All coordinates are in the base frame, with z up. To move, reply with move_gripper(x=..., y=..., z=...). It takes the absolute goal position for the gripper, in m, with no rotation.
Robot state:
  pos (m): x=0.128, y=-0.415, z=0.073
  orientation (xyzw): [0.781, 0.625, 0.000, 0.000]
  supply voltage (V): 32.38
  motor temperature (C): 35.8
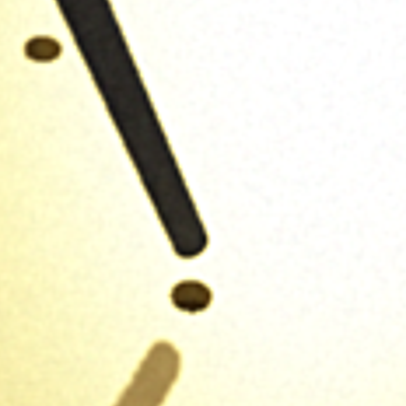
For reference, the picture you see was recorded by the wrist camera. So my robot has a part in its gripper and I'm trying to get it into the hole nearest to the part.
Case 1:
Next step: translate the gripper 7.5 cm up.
move_gripper(x=0.128, y=-0.415, z=0.148)
